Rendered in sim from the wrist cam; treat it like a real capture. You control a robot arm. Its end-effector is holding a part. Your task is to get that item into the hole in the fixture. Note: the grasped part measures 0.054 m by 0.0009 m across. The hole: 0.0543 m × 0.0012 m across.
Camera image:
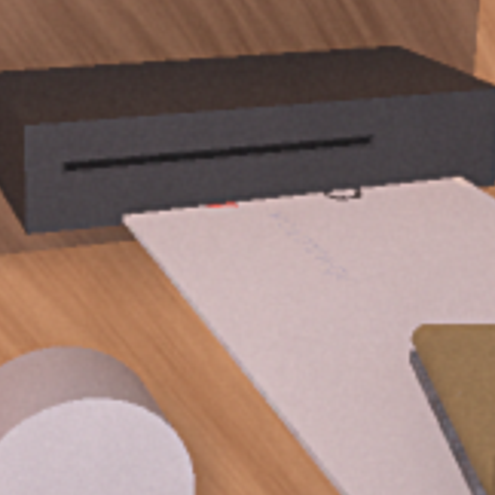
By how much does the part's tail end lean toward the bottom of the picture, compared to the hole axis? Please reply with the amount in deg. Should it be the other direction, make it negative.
+4
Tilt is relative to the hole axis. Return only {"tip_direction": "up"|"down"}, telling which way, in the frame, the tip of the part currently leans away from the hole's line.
{"tip_direction": "up"}
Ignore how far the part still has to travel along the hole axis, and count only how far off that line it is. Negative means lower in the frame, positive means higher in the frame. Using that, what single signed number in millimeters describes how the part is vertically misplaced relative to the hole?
+1.2 mm
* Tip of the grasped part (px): [299, 197]
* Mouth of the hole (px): [224, 154]
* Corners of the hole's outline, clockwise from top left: [72, 164], [366, 138], [366, 145], [72, 171]
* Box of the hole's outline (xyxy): [72, 138, 366, 171]
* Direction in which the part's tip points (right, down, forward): [-0.32, -0.31, 0.90]
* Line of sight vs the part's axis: 34 degrees
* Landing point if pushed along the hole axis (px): [232, 147]
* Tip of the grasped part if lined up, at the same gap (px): [290, 206]
